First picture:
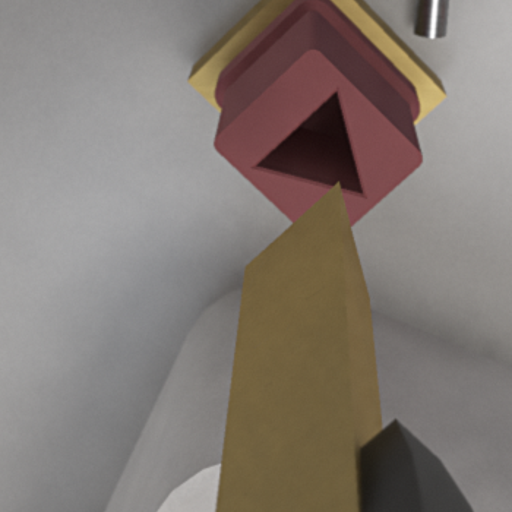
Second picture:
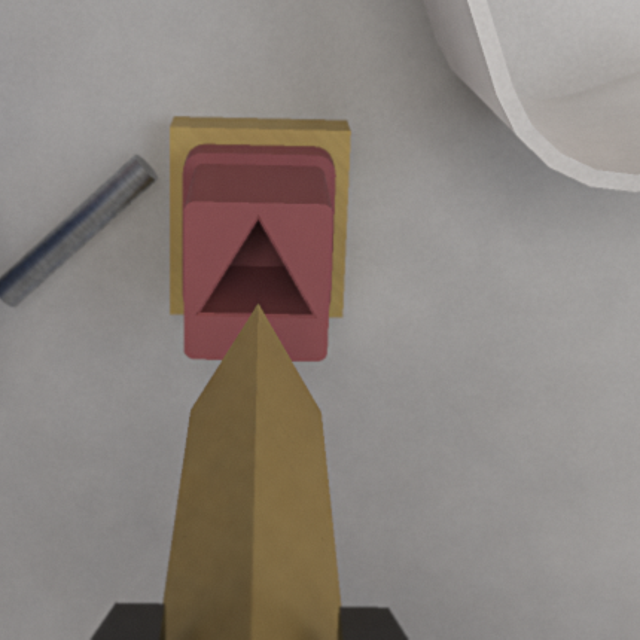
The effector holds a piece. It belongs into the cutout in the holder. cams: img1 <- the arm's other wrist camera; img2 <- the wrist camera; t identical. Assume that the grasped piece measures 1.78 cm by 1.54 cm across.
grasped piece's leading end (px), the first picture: (318, 249)
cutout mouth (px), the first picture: (318, 151)
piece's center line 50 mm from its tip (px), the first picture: (320, 459)
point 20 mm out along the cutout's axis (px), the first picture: (319, 195)
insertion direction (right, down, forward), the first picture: [-0.02, -0.35, 0.94]
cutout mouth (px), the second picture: (256, 283)
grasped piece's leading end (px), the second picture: (256, 375)
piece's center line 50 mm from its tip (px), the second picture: (252, 574)
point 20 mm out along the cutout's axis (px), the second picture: (255, 324)
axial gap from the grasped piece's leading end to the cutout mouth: 39.7 mm
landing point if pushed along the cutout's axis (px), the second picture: (258, 284)
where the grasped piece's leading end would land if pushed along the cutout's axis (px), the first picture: (316, 152)
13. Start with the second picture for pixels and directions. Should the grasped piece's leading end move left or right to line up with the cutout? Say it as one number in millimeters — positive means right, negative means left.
-0.3
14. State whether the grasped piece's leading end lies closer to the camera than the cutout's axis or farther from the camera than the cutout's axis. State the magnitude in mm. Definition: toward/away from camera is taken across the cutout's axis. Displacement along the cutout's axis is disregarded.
farther, 0.1 mm
